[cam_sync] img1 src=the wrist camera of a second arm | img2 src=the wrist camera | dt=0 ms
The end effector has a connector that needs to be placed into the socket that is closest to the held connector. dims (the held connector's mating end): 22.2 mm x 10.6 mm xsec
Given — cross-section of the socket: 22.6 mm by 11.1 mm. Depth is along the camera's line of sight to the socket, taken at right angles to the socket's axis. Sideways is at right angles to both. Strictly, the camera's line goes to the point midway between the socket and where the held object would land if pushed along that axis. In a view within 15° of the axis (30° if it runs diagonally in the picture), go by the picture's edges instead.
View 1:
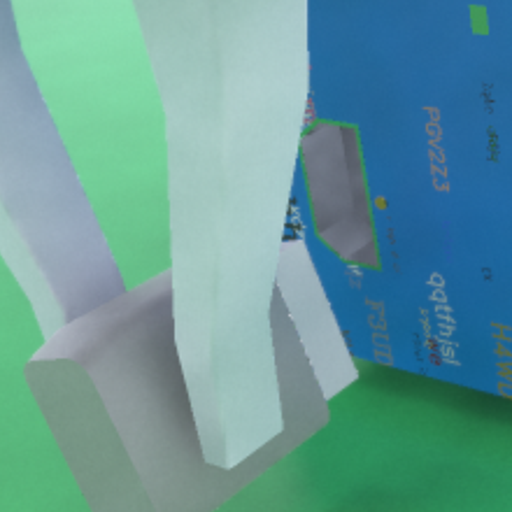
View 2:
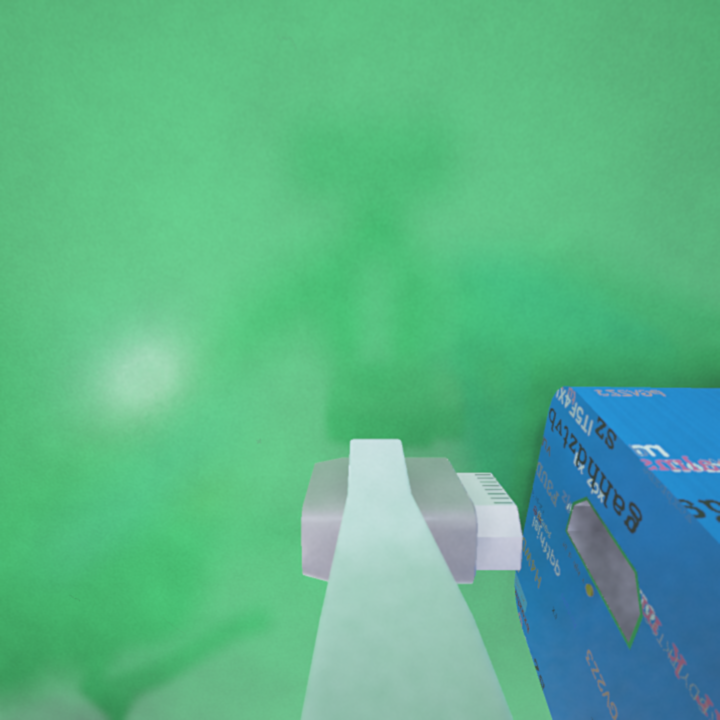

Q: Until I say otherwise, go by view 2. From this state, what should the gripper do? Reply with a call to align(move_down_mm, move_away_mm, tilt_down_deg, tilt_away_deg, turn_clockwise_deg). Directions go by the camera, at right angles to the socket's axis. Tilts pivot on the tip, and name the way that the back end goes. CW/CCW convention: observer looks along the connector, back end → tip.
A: align(7.4, -10.7, -1, 1, 16)
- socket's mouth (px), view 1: (338, 193)
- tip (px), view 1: (306, 311)
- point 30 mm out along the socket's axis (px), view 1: (191, 281)
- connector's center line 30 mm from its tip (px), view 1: (151, 412)
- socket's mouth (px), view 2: (601, 556)
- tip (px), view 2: (502, 512)
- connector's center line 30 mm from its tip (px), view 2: (356, 512)
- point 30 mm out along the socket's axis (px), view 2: (428, 553)
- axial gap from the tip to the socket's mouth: 13.2 mm
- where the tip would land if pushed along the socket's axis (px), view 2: (567, 513)
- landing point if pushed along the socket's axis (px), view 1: (363, 271)
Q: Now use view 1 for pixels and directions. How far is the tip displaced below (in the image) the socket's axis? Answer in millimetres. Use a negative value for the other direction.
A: +12.0
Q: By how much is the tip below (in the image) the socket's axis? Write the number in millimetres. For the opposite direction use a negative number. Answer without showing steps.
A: +12.0
